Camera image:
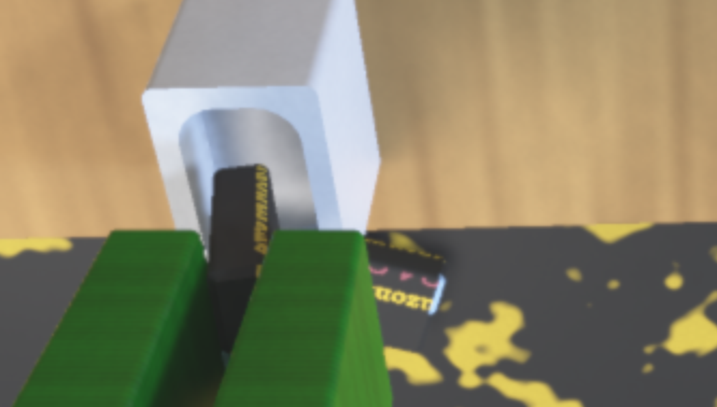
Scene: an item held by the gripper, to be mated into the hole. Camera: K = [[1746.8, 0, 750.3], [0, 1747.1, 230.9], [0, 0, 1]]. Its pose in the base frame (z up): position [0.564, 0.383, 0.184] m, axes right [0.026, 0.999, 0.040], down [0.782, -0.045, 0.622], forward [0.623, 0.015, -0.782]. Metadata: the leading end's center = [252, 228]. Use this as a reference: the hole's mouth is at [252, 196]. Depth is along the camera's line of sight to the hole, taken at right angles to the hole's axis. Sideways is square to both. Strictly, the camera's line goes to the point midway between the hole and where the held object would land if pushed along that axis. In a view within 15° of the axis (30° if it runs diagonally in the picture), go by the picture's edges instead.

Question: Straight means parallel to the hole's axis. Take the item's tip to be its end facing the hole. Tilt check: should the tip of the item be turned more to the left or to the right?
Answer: right
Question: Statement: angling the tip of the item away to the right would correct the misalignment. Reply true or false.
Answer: true
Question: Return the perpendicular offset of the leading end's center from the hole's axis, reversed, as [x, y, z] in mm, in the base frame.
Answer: [-1.9, -0.1, 0.0]
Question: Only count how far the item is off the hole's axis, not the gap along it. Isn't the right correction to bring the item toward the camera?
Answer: Yes
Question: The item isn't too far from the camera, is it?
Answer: Yes, it is.
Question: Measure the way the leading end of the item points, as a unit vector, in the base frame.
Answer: [0.14, -0.20, -0.97]
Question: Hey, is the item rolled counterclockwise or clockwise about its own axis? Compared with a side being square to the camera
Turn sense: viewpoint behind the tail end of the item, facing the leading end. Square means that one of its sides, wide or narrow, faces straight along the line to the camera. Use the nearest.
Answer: counterclockwise
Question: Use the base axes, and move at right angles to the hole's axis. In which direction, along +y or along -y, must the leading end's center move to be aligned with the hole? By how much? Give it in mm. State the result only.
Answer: -y, 0.1 mm
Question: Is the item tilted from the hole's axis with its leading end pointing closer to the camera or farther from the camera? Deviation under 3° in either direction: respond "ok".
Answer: farther
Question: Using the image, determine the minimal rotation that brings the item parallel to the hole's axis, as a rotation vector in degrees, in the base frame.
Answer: [12, 8, 0]
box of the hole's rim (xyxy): [178, 107, 322, 278]
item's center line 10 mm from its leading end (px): [251, 280]
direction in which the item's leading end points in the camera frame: [-0.23, -0.48, 0.84]
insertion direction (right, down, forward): [-0.04, -0.62, 0.78]
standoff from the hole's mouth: 2.6 mm
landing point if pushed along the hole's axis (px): [257, 211]
